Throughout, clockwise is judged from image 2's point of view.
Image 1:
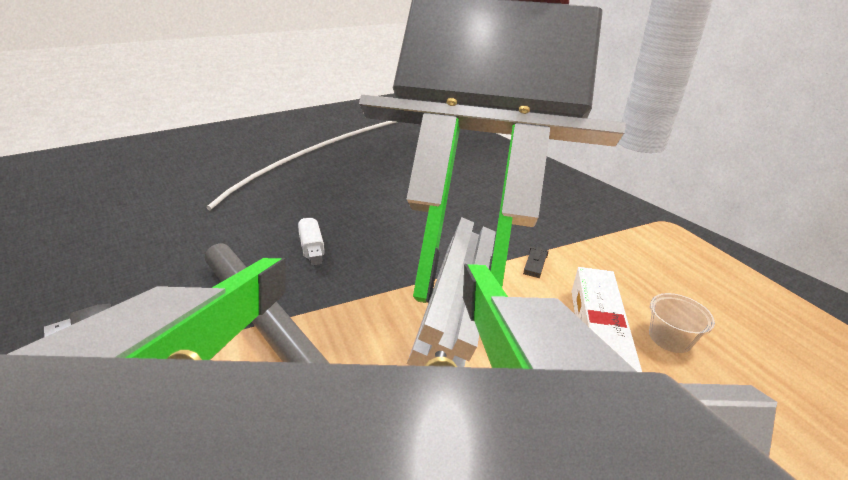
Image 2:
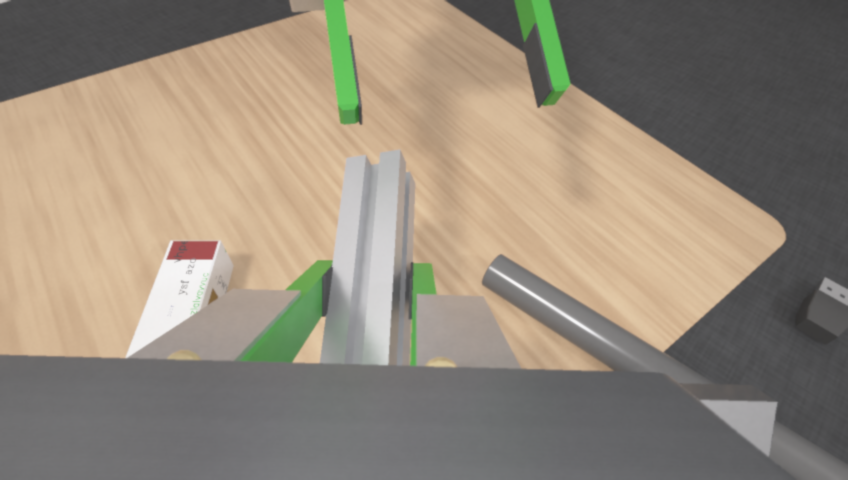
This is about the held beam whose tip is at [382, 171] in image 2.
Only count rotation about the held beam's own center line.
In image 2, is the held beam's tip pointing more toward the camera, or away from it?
away
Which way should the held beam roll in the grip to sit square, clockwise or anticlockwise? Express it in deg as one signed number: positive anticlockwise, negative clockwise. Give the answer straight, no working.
-16
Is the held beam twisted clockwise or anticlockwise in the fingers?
anticlockwise
